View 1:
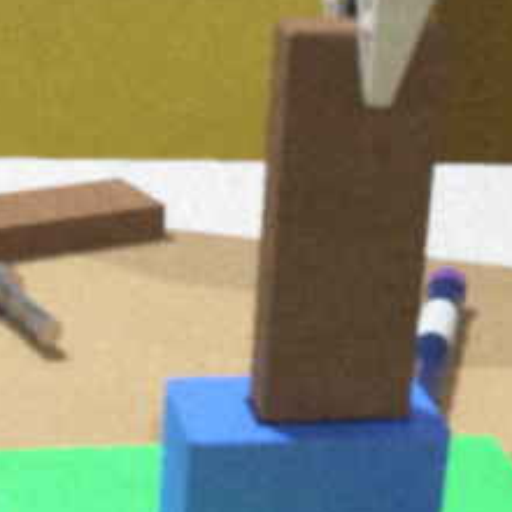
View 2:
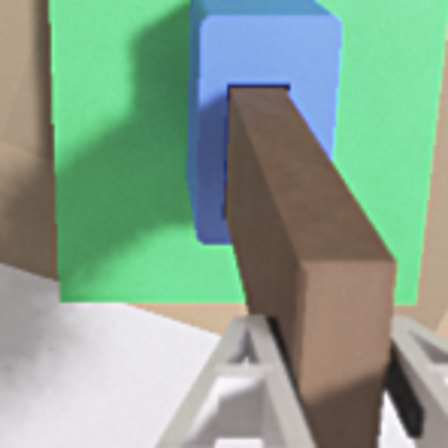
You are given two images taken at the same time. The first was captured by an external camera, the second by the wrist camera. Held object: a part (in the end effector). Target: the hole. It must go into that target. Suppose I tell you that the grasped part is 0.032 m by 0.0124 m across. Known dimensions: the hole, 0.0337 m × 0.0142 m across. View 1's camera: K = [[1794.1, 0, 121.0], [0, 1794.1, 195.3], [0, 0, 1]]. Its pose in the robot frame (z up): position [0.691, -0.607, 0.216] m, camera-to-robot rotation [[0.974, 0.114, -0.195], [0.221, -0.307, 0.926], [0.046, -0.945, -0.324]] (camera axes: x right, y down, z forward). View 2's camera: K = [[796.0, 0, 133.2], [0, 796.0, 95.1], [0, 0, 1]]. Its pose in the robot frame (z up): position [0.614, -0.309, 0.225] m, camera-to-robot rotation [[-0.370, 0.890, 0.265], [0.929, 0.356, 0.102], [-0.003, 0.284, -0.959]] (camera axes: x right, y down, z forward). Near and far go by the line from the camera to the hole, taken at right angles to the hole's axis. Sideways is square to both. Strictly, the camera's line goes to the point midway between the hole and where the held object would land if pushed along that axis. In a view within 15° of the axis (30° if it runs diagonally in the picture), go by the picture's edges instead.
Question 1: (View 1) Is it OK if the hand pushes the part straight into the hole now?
Yes. It's lined up and straight, so guide it straight in.
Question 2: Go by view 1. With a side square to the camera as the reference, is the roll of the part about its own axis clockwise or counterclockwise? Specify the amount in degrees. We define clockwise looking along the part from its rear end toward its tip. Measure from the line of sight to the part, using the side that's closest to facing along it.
17° counterclockwise
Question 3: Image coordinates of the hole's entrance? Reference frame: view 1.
(327, 409)
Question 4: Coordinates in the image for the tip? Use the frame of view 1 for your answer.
(328, 409)
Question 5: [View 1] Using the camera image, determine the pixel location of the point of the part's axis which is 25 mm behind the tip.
(337, 300)
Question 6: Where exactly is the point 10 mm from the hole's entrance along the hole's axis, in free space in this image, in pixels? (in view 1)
(331, 366)
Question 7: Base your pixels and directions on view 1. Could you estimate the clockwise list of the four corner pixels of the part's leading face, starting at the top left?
(253, 400), (389, 396), (404, 418), (264, 423)
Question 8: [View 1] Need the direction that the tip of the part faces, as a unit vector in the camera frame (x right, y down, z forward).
[-0.04, 0.94, 0.33]
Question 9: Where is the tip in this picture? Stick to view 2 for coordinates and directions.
(253, 153)
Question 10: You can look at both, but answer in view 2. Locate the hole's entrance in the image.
(255, 152)
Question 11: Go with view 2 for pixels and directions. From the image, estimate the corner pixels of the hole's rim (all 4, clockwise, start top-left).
(227, 82), (290, 82), (282, 219), (222, 219)
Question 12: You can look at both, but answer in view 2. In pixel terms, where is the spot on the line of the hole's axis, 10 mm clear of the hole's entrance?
(262, 168)
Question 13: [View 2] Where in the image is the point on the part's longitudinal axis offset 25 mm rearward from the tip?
(270, 196)
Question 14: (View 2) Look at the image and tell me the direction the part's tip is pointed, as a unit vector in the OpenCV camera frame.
[0.01, -0.28, 0.96]
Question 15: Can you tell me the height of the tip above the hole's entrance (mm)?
0
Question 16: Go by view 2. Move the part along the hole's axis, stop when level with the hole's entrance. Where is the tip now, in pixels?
(253, 152)
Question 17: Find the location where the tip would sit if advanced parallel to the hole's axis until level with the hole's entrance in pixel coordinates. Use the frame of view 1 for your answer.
(328, 410)
